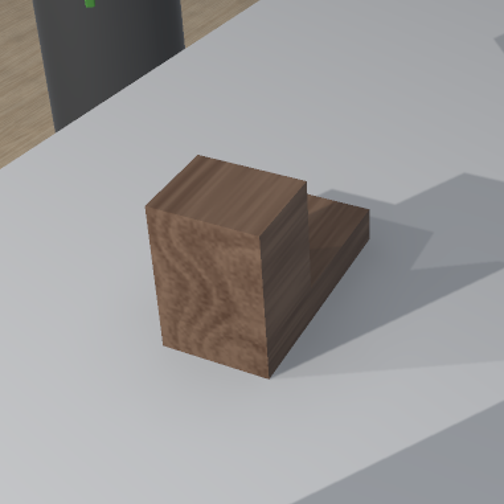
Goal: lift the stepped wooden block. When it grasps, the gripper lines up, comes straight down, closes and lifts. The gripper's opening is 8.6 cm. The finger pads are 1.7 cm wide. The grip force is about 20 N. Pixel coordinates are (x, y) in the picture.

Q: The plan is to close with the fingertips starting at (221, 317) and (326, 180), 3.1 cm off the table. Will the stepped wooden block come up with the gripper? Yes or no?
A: Yes
